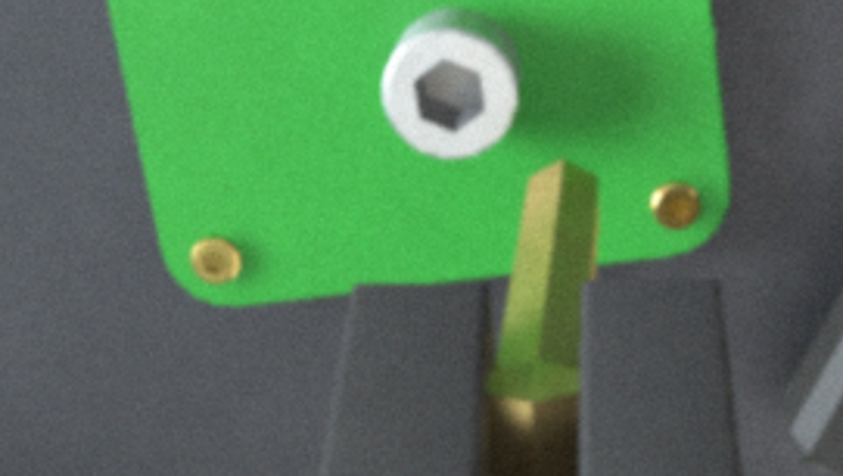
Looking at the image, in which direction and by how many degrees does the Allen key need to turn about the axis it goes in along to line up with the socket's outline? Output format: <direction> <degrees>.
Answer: counterclockwise 6
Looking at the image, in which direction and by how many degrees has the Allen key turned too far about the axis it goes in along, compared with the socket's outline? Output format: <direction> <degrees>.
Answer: clockwise 6
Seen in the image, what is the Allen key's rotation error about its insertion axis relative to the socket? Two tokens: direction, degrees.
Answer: clockwise 6
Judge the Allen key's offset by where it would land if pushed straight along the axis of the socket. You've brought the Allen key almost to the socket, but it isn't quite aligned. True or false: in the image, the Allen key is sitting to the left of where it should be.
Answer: False
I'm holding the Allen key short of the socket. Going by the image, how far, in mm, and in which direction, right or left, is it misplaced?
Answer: 12.1 mm, right
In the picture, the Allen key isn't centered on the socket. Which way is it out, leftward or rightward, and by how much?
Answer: Rightward, 12.1 mm
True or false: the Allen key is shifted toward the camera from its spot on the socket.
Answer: False
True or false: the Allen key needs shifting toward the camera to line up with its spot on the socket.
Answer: True
